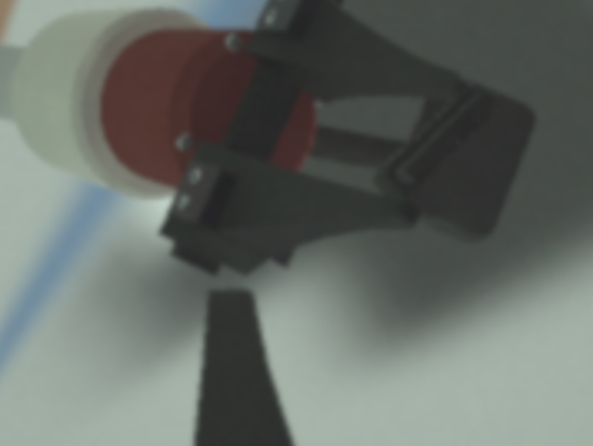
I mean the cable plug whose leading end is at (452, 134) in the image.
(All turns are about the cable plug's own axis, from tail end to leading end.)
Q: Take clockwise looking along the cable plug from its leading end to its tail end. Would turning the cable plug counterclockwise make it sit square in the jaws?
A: yes
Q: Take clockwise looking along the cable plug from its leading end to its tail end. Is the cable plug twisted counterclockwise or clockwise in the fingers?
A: clockwise
